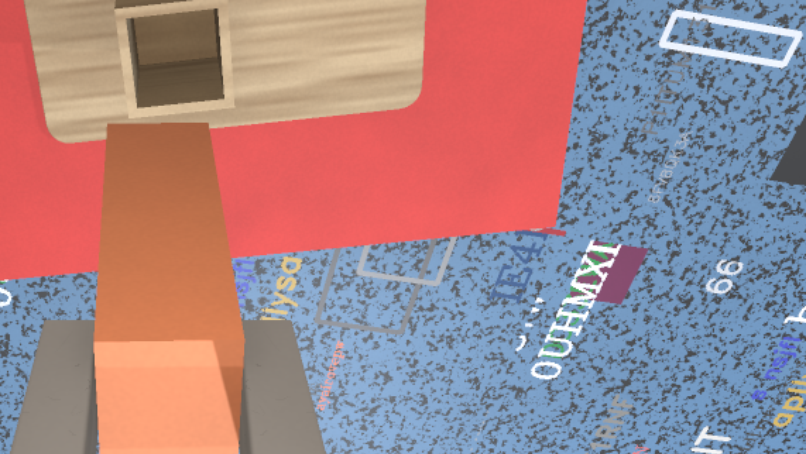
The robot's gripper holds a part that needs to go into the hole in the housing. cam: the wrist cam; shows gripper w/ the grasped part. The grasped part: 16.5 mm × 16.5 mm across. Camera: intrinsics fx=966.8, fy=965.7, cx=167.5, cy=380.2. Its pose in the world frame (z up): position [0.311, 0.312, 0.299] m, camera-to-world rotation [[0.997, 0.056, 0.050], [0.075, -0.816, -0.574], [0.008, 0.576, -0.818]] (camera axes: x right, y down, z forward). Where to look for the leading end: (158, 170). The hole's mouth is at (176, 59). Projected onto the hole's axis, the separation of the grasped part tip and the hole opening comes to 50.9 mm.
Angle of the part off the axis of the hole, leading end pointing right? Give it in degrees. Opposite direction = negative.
-1
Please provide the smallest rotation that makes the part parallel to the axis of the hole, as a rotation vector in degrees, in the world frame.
[-1, -1, 0]
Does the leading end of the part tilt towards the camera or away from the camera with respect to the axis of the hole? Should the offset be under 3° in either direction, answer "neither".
neither
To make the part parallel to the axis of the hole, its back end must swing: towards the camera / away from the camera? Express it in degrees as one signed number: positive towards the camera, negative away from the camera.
+1
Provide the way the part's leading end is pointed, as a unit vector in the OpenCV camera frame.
[-0.03, -0.59, 0.81]
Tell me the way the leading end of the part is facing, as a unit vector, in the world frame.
[-0.02, 0.01, -1.00]
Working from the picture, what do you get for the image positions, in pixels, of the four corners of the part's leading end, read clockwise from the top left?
(107, 123), (208, 122), (206, 214), (110, 215)
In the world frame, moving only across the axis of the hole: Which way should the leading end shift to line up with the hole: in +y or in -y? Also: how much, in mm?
3 mm +y
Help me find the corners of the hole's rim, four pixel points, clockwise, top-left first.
(125, 18), (217, 8), (224, 99), (137, 108)
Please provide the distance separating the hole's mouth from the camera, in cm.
21.3 cm
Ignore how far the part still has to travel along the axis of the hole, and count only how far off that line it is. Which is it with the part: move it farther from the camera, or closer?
Move it closer to the camera, 3 mm.
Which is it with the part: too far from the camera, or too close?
Too far from the camera, 3 mm.
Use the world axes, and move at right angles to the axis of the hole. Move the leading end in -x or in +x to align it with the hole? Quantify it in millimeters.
4 mm +x
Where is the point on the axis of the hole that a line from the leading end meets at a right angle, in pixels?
(181, 152)
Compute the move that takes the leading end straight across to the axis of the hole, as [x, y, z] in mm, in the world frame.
[3.6, 3.4, 0.0]
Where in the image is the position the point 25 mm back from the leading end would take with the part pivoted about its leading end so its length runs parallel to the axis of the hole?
(158, 238)
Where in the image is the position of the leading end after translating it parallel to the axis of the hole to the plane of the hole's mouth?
(158, 74)
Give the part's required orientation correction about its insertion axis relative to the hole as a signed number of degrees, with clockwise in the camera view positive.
-6°
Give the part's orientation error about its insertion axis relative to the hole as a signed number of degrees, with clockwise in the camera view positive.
6°
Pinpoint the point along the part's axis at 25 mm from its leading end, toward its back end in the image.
(161, 240)
